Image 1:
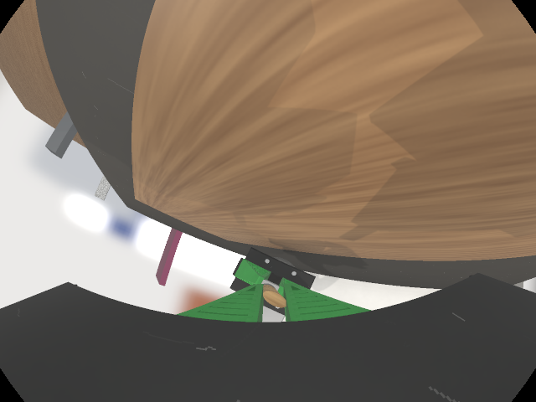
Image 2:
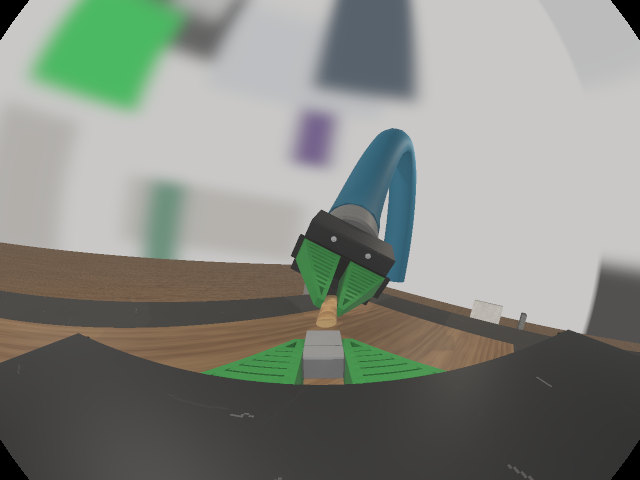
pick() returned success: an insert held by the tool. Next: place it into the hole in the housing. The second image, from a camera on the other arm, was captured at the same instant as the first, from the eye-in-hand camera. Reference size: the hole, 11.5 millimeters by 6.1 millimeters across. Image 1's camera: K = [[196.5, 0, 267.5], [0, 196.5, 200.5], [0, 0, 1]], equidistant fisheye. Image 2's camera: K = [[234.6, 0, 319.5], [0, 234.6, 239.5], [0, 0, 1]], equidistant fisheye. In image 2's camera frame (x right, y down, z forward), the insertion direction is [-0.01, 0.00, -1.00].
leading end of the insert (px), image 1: (270, 289)
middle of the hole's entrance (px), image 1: (269, 287)
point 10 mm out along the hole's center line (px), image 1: (268, 288)
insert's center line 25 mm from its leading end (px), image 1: (271, 292)
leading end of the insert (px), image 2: (326, 322)
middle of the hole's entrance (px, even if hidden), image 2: (323, 339)
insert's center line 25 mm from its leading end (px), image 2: (328, 310)
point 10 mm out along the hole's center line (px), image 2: (323, 331)
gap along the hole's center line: 23.0 mm
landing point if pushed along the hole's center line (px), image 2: (327, 341)
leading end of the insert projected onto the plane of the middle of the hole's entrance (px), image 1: (271, 287)
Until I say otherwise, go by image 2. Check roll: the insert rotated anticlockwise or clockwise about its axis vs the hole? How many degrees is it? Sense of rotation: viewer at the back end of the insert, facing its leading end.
4° clockwise
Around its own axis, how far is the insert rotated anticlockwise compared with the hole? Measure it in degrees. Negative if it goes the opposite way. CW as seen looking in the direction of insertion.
-4
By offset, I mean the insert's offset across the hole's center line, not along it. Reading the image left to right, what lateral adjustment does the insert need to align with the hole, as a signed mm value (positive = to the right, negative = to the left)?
-1.5 mm
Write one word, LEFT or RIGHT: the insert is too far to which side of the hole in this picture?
RIGHT
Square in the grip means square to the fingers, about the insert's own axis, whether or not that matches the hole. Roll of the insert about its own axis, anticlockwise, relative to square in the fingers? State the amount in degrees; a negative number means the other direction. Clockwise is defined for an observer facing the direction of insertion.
-32
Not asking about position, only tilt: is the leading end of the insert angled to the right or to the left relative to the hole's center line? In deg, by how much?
4° left
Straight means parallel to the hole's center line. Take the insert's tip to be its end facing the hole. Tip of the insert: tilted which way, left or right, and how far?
4° to the left
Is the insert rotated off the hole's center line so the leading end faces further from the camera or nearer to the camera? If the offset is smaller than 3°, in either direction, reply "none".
none
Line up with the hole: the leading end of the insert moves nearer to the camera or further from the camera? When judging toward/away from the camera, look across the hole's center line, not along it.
nearer
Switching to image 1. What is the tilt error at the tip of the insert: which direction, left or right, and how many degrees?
Left, 4°
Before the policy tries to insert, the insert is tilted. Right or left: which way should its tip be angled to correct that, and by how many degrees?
Right, 4 degrees
